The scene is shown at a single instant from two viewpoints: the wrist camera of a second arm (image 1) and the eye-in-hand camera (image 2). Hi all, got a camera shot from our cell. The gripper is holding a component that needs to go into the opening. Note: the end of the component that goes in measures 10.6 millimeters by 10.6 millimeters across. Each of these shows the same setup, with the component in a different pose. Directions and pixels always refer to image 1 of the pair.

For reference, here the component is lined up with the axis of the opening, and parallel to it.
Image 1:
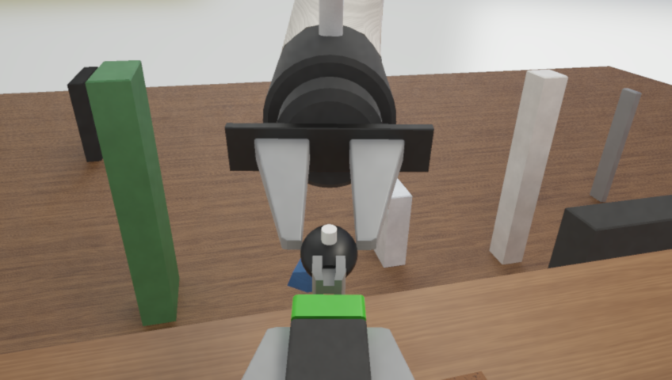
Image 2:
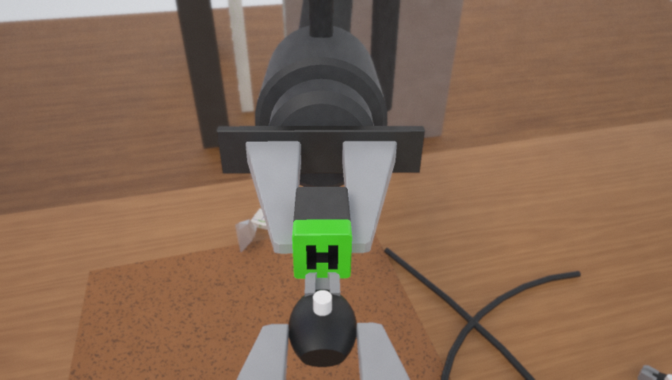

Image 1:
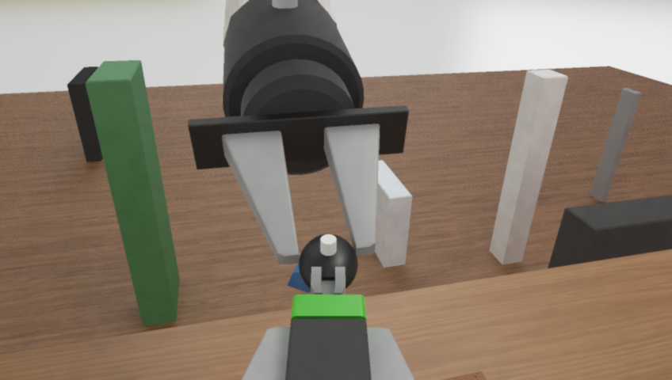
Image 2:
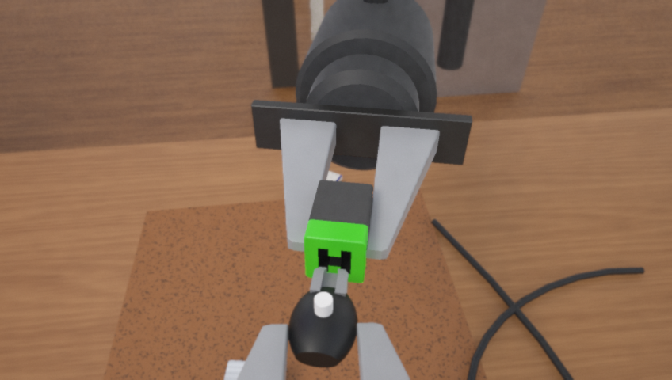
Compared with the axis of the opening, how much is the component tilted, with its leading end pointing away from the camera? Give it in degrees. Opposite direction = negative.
0

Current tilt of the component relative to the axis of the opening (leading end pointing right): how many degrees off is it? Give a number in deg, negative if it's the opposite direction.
0

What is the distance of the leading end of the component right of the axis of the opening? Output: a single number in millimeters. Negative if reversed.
-0.2

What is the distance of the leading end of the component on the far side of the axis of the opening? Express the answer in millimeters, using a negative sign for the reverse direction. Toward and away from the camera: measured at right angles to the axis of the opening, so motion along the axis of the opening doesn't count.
0.0
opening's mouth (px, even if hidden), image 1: [328, 318]
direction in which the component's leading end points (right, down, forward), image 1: [0.01, 0.53, -0.85]

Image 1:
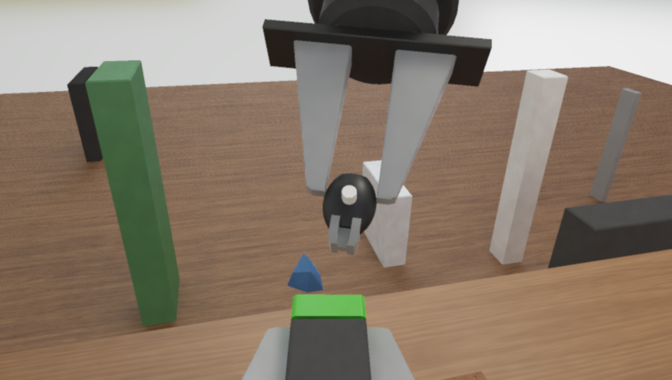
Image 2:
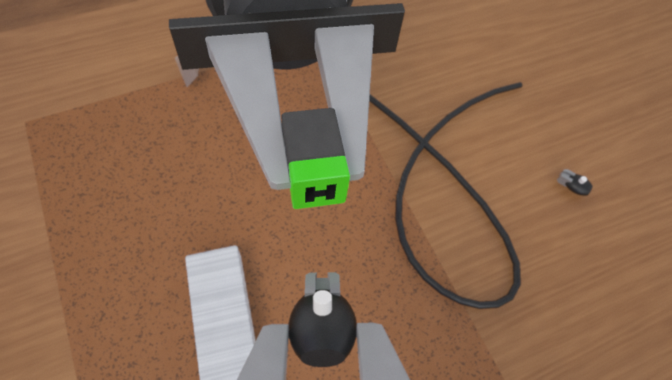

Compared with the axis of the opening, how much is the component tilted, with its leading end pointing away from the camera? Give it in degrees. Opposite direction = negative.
28

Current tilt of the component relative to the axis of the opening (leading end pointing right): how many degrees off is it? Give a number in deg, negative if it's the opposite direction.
-10

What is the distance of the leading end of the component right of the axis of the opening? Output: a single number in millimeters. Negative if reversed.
4.6

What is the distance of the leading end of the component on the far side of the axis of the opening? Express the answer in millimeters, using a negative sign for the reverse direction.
0.4
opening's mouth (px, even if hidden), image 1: [328, 318]
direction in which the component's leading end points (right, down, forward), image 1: [-0.16, 0.86, -0.49]

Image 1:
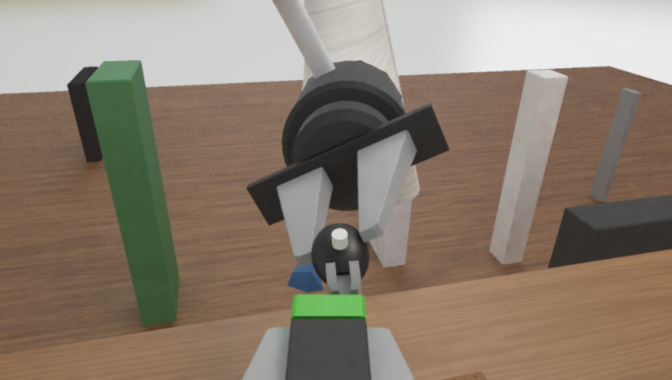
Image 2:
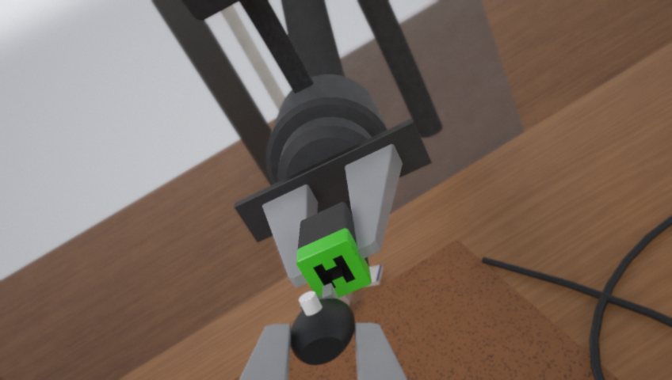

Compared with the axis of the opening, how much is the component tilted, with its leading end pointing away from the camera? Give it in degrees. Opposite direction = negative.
9

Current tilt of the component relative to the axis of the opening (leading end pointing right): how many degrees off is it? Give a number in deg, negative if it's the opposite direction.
4

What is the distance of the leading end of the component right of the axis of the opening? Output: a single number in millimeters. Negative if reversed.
5.1

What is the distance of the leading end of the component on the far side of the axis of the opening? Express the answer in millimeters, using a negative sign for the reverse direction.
1.5
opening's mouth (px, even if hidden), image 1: [328, 318]
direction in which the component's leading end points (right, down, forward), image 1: [0.08, 0.65, -0.75]

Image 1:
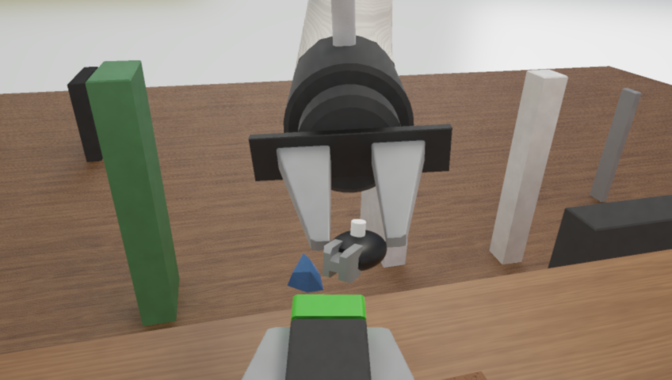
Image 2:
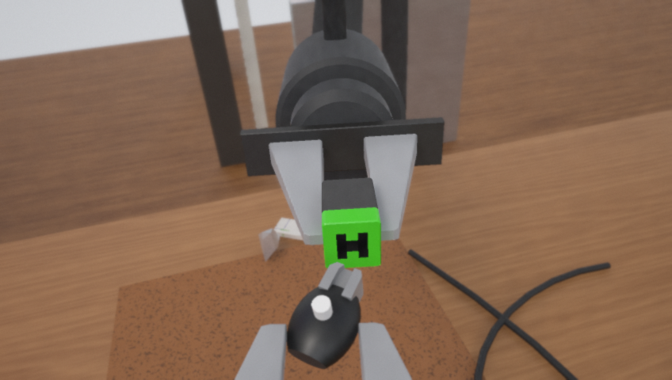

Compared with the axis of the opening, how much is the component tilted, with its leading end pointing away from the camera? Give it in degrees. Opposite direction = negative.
-19

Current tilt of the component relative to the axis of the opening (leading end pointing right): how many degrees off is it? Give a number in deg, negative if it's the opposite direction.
-28

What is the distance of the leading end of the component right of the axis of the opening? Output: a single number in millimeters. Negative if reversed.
1.7

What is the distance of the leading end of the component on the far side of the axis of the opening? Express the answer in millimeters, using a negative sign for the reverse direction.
-3.7
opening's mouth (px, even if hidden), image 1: [328, 318]
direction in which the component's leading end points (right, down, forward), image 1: [-0.46, 0.19, -0.87]

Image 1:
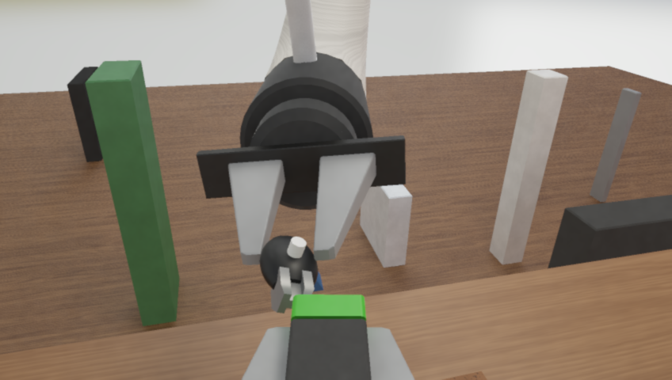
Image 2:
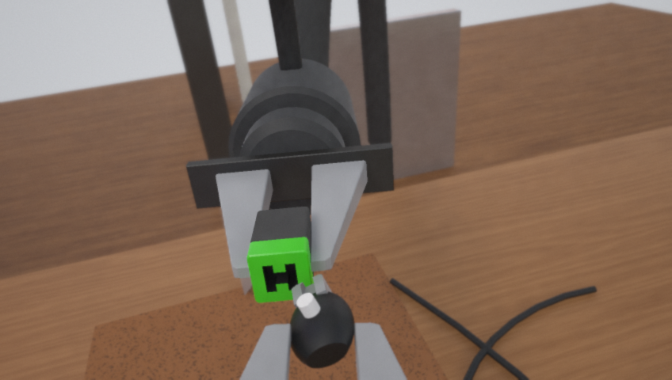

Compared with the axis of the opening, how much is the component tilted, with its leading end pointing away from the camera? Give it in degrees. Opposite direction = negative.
0

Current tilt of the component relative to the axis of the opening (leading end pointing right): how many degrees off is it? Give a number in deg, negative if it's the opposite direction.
8

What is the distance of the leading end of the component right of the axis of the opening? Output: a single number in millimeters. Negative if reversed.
-10.7

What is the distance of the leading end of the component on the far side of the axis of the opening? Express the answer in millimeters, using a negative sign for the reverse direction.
1.2
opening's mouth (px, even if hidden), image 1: [328, 318]
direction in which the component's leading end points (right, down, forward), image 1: [0.16, 0.53, -0.83]
